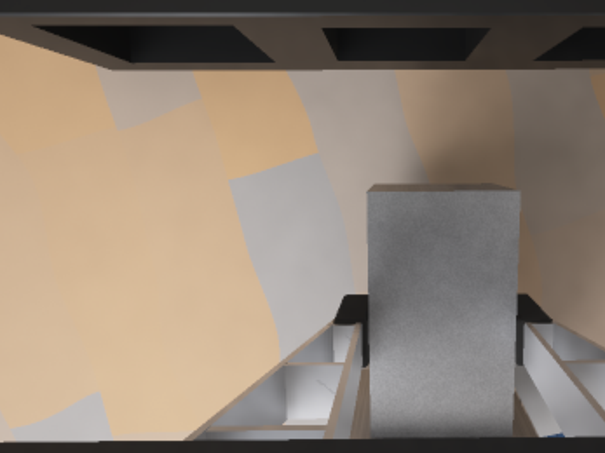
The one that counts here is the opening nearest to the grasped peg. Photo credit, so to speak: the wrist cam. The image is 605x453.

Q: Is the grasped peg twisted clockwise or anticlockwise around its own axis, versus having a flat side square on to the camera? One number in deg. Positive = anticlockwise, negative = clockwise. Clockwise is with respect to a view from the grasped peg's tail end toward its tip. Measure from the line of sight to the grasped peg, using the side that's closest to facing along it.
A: -4.3
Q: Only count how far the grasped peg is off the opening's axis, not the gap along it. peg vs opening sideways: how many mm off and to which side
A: 9.5 mm, right
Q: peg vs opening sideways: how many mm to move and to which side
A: 9.5 mm, left
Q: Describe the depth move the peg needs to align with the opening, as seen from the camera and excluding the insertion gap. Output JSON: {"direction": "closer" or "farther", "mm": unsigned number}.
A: {"direction": "closer", "mm": 5.1}
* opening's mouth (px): [404, 46]
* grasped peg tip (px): [437, 186]
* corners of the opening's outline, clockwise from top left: [321, 28], [491, 27], [465, 60], [337, 60]
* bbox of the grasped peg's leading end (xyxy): [366, 183, 520, 191]
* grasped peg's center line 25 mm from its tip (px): [437, 268]
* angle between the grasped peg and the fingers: 90.0°
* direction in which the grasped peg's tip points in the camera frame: [0.00, -0.99, -0.17]
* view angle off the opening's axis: 78.2°
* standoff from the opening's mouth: 38.8 mm
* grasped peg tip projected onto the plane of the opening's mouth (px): [438, 50]
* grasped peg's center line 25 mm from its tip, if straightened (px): [437, 268]
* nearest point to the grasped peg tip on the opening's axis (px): [405, 188]
